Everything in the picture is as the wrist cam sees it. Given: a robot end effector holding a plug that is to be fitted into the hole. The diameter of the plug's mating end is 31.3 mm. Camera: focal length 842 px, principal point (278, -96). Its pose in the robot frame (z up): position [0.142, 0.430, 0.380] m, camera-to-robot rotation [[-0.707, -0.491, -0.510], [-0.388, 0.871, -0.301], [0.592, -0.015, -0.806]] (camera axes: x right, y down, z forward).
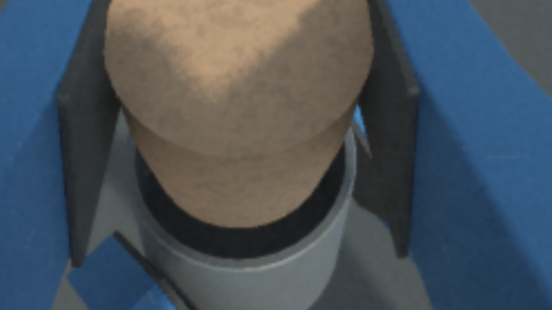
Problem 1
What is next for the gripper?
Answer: It's lined up and straight, so slide it straight in.
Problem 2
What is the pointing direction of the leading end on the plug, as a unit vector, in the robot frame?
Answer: [-0.68, 0.36, -0.63]
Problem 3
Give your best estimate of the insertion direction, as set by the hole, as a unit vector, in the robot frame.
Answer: [-0.69, 0.36, -0.63]
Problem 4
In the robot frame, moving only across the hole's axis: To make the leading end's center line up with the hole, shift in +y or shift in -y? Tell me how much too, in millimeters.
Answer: 0 mm
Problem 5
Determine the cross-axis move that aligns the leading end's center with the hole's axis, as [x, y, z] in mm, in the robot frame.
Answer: [-0.1, 0.1, 0.1]
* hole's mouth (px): (241, 150)
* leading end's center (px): (240, 138)
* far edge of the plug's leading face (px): (239, 60)
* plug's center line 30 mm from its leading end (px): (239, 28)
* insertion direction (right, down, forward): [-0.03, 0.66, 0.75]
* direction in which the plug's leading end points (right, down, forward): [-0.03, 0.66, 0.75]
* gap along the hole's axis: 4 mm
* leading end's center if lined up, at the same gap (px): (240, 139)
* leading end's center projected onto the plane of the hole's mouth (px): (240, 149)
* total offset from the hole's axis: 0 mm
